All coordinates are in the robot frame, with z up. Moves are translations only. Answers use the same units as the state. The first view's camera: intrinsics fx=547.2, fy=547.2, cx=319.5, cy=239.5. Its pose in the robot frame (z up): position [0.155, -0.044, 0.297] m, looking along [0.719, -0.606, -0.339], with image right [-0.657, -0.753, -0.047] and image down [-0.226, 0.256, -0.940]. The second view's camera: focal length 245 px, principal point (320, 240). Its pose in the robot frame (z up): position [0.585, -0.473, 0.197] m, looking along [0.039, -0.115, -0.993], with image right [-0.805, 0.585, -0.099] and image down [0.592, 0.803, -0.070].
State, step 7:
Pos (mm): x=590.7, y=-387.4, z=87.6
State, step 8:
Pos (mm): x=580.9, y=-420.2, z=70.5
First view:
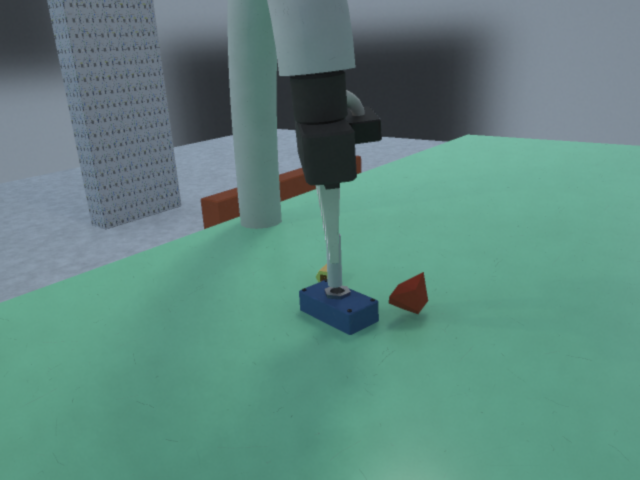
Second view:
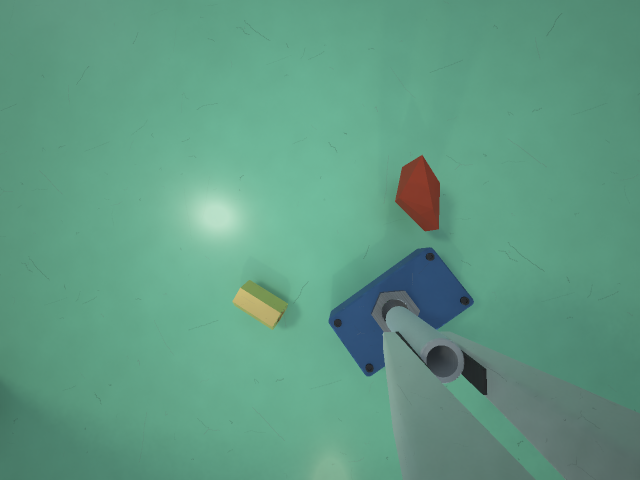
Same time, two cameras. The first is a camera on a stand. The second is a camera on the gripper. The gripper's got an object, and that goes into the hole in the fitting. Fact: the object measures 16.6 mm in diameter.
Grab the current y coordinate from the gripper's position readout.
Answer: -420.2
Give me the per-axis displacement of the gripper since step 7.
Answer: x=-9.8, y=-32.8, z=-17.1
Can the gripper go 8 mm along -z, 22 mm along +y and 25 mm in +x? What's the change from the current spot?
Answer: x=25.0, y=22.0, z=-8.0
